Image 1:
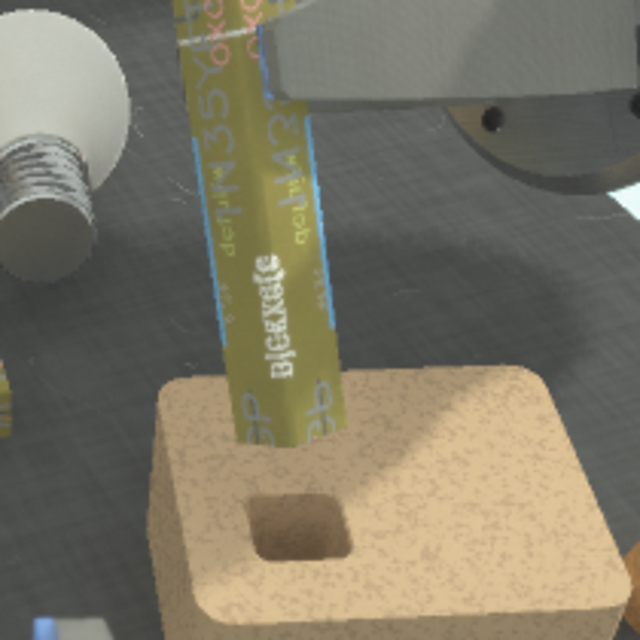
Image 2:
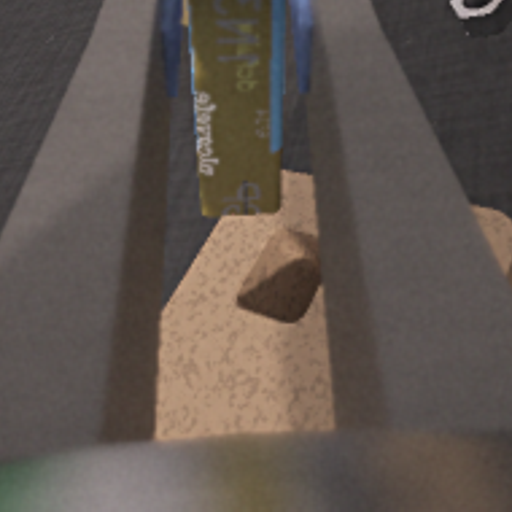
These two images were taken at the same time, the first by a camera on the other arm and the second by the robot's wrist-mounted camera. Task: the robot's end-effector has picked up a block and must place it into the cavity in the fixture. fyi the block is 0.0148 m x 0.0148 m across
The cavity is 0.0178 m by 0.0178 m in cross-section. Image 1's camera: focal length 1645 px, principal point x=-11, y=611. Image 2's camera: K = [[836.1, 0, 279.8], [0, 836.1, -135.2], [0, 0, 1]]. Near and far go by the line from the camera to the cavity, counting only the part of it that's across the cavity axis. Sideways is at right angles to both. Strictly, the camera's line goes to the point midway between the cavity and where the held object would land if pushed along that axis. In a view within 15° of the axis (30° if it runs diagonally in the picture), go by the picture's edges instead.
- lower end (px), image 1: x=291, y=433
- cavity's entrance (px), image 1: x=297, y=524
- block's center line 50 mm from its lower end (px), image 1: x=252, y=145
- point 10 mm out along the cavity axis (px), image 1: x=304, y=485
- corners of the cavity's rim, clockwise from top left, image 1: x=242, y=494, x=335, y=490, x=354, y=556, x=257, y=560
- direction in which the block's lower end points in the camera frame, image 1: [0.19, 0.93, 0.32]
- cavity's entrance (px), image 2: x=285, y=271
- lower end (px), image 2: x=240, y=180
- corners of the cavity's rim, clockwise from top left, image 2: x=275, y=224, x=340, y=240, x=297, y=326, x=230, y=302
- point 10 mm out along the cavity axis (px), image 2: x=260, y=239
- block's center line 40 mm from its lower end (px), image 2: x=237, y=27
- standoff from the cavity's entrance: 22 mm
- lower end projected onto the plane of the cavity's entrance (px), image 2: x=295, y=253
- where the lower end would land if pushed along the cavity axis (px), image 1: x=276, y=524
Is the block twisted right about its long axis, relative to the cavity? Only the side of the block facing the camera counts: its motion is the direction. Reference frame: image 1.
yes
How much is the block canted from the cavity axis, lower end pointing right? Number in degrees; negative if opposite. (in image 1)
17
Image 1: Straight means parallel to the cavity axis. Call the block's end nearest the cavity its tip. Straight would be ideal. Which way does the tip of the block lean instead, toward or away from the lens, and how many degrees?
Toward the lens, 25°
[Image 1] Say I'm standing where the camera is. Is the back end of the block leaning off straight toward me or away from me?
Away
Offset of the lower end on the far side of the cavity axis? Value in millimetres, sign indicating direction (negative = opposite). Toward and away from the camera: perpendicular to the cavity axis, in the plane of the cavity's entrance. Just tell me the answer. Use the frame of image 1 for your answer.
-1
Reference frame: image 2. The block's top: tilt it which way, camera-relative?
Away from the camera.
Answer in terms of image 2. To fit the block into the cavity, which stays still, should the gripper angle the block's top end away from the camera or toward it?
Angle the top end 22 degrees away from the camera.
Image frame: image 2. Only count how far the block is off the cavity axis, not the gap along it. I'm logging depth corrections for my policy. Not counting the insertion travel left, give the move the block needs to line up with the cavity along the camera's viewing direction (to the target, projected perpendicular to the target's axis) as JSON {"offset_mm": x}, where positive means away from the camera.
{"offset_mm": -2}
